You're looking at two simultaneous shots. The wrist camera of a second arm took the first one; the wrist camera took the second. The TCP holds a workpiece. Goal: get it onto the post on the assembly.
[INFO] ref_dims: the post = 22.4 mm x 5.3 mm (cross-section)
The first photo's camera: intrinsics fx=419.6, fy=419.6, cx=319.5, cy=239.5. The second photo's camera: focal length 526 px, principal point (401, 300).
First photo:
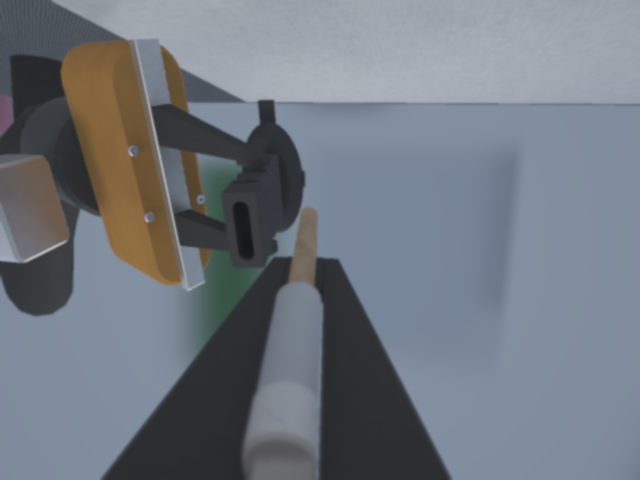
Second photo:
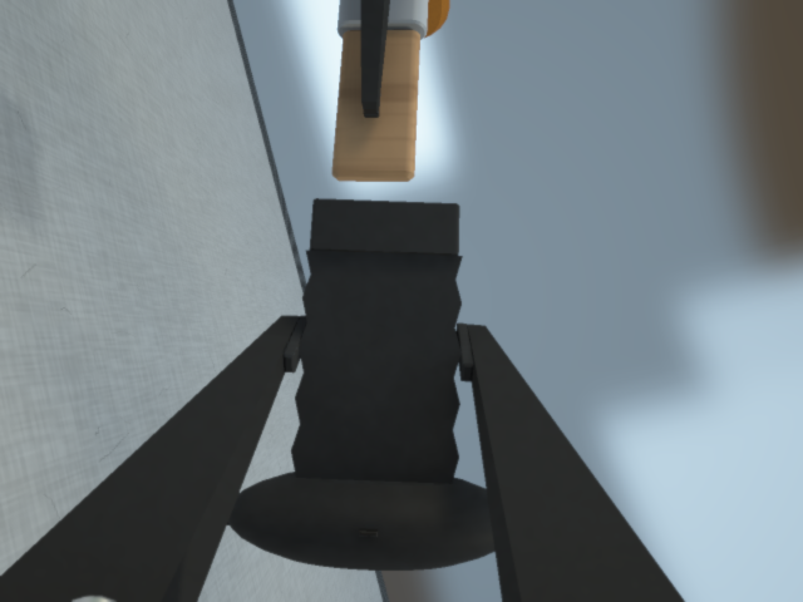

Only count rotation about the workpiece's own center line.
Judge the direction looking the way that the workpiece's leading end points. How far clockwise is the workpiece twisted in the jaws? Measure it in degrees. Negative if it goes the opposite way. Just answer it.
0

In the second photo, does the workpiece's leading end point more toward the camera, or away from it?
Away
